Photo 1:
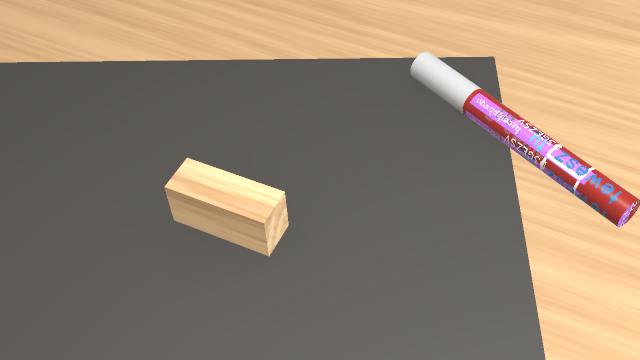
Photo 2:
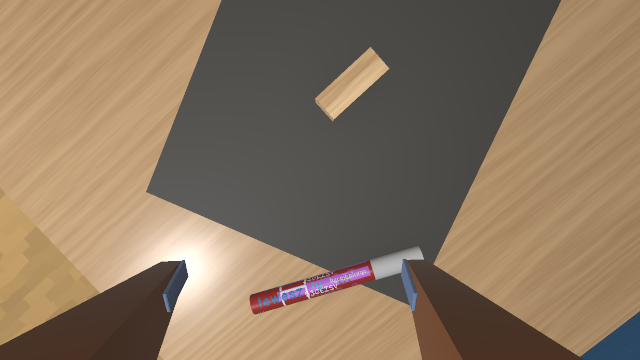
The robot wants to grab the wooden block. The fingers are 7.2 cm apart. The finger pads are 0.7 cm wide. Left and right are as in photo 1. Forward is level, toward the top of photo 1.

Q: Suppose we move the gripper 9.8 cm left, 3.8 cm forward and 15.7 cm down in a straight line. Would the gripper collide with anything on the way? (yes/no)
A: yes
